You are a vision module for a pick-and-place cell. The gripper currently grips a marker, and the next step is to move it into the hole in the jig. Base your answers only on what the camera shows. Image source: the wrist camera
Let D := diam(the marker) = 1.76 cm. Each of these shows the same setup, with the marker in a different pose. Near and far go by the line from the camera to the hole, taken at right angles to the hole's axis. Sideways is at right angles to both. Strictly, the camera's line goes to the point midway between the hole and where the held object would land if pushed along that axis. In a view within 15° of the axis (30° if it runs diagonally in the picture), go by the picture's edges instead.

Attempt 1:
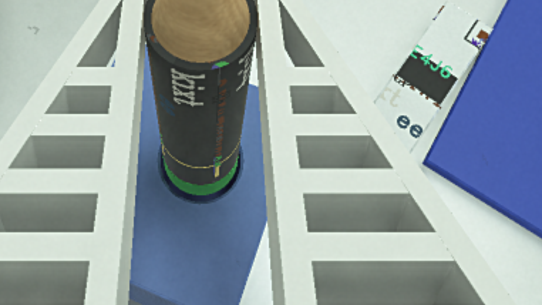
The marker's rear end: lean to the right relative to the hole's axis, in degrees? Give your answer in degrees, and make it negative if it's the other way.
0

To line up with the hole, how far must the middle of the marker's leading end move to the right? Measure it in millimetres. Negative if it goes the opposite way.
0.0

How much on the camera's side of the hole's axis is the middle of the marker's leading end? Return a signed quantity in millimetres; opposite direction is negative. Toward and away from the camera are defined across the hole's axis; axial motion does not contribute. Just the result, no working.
0.0

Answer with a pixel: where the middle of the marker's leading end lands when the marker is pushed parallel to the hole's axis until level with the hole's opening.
(200, 159)

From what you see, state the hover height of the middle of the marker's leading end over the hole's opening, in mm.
0.8 mm

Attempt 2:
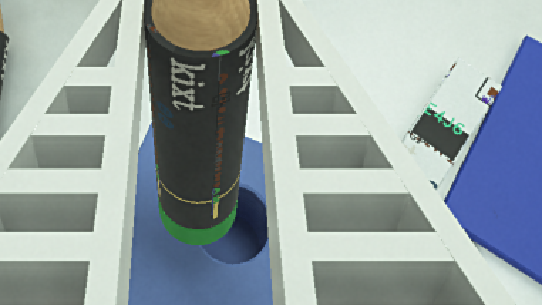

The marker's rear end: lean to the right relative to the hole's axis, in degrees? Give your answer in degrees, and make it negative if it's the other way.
1

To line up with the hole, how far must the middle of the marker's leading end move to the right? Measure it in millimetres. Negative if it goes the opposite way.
9.0

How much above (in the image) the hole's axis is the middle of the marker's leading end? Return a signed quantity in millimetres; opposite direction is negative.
-1.9

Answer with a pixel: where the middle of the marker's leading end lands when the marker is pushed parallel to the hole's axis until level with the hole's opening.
(198, 230)

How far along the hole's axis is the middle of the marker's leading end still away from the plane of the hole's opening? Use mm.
Can't tell exactly from nearly end-on: about 21 to 42 mm. A side view would help.

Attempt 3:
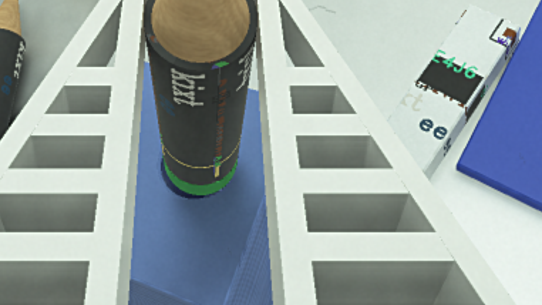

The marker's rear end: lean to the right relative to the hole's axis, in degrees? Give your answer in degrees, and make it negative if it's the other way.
8

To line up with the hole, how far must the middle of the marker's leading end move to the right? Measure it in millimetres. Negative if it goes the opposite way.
-0.8

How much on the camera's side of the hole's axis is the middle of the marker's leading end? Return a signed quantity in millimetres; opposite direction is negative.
3.8

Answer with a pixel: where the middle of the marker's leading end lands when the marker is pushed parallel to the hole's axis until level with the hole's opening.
(206, 170)

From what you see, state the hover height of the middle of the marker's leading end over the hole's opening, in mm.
6.5 mm

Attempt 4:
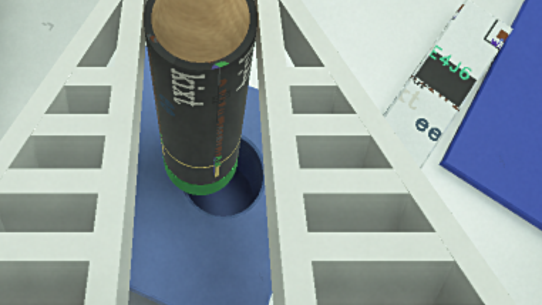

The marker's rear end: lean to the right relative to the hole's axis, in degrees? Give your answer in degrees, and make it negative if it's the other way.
0

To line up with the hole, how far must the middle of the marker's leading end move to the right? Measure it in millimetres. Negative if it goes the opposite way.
5.4

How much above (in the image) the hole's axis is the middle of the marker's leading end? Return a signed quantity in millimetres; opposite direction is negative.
3.0

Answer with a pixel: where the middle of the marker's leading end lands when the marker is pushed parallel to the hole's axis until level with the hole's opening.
(200, 160)

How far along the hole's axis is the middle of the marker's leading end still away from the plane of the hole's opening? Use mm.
Can't tell exactly from nearly end-on: about 0 to 18 mm. A side view would help.

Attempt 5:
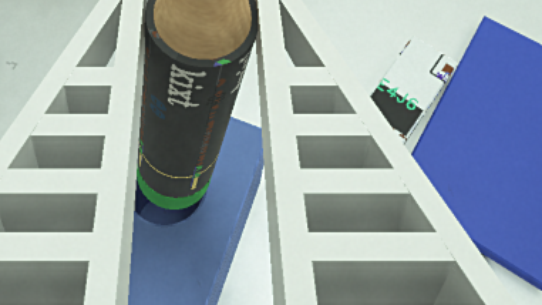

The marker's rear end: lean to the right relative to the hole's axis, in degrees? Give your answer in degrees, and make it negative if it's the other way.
5

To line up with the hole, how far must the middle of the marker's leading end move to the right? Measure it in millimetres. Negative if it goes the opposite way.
-2.2

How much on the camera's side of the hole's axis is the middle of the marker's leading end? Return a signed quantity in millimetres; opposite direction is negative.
0.8

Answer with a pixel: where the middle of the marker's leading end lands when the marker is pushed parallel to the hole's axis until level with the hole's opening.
(174, 185)

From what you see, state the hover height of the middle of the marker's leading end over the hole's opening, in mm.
9.0 mm

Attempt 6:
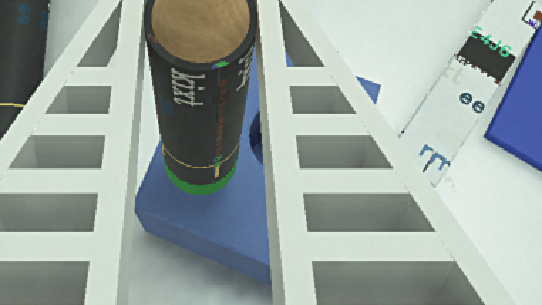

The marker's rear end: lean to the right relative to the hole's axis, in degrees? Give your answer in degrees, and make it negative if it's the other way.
1

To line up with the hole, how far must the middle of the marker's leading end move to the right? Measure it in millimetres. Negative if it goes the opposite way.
22.1

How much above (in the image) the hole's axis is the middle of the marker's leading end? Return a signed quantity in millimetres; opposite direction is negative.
-9.1

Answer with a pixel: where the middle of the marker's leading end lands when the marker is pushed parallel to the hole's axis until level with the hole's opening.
(201, 172)

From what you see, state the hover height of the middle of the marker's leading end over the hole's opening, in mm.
13.8 mm
